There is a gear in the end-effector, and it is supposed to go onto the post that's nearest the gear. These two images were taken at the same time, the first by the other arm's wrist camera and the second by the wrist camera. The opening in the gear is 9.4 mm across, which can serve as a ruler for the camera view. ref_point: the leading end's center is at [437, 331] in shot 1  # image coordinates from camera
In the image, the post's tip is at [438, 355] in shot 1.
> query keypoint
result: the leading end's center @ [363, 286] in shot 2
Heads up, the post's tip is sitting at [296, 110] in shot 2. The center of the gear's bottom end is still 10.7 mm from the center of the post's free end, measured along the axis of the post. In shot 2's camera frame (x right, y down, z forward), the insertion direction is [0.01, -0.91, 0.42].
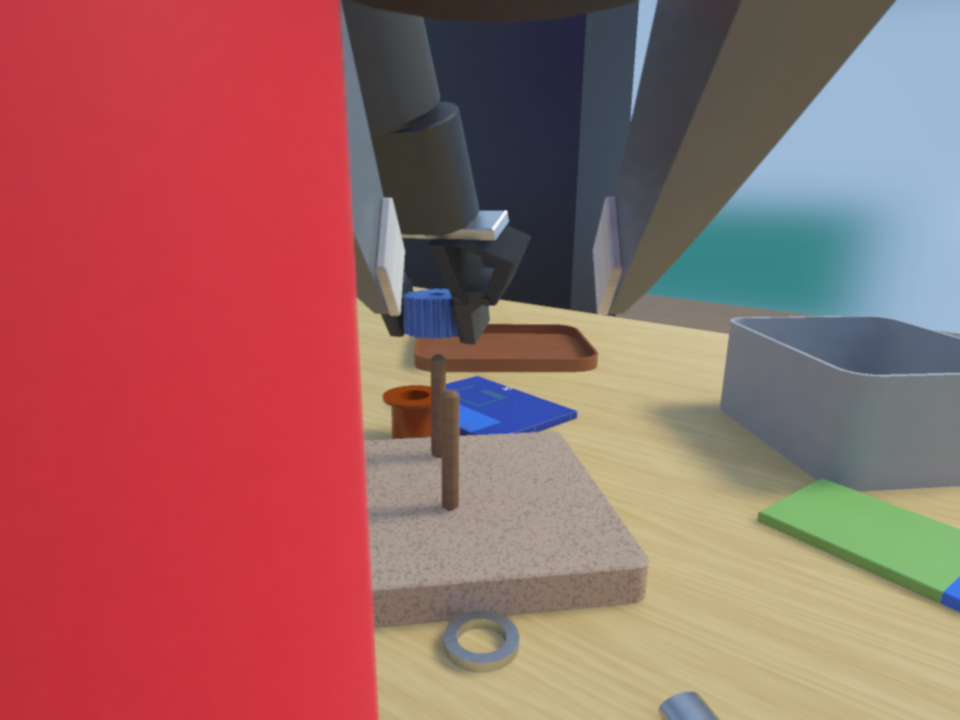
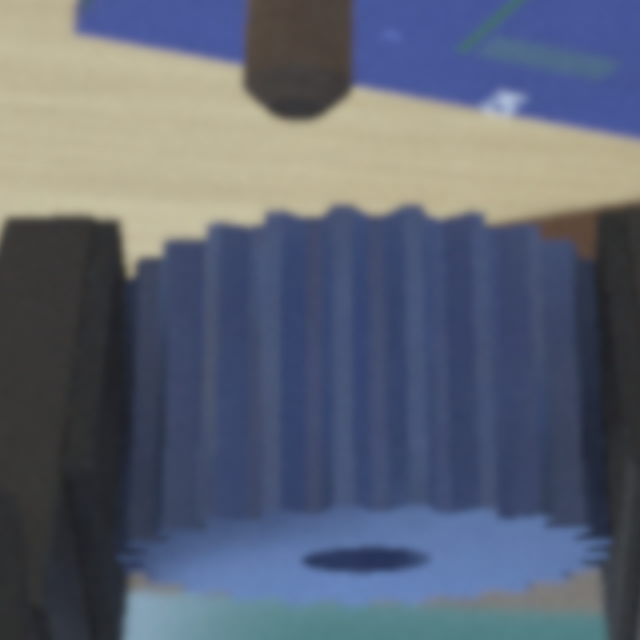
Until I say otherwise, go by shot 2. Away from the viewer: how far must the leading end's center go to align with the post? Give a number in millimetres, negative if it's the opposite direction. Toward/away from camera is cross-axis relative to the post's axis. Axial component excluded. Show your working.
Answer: Shot 2: leading end at [363, 286], post at [296, 110]
Shot 1: leading end at [437, 331], post at [438, 355]
Let g be the gap along the axis, d the offset away from shot 2's camera, and s the offset to the right in shot 2
s ≈ 5.3 mm
In shot 2 it looks 13.0 mm out along the axis: 0.92 g + 0.39 d - 0.01 s = 13.0
In shot 1 it looks -0.5 mm across the axis (right is positive): 0.5 d - 0.86 s = -0.5
Solving: g = 10.7 mm, d = 8.1 mm
Answer: -8.1

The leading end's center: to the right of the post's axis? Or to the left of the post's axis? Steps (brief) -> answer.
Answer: Leading end at [363, 286], post at [296, 110]
Gap along the axis ≈ 10.7 mm
Pushed straight on, it lands at [365, 153]
Its miss has a component of 70.1 px to the right
Scale that way ≈ 13.3 px/mm
Offset = 70.1 / 13.3 = 5.3 mm
Answer: right

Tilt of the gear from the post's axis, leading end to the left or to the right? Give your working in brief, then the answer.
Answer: Leading end at [363, 286]
20 mm back along its center line: [366, 555]
If it were straight, that would be at [358, 555]
The difference has a component of 7.9 px to the right
At about 14.11 px/mm, that's 7.9 / 14.11 = 0.6 mm
Its tail end leans asin(0.6 / 20) = 2° that way, so its leading end points to the left
Answer: left
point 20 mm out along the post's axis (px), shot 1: [438, 318]
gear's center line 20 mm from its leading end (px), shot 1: [436, 294]
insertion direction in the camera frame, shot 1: [-0.02, 0.96, 0.28]
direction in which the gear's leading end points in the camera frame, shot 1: [0.01, 0.96, 0.27]
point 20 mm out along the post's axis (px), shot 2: [288, 374]
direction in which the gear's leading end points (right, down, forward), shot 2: [-0.02, -0.91, 0.42]
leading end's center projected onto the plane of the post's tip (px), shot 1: [437, 350]

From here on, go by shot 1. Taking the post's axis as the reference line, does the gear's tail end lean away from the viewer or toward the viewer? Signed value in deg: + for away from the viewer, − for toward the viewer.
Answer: 1
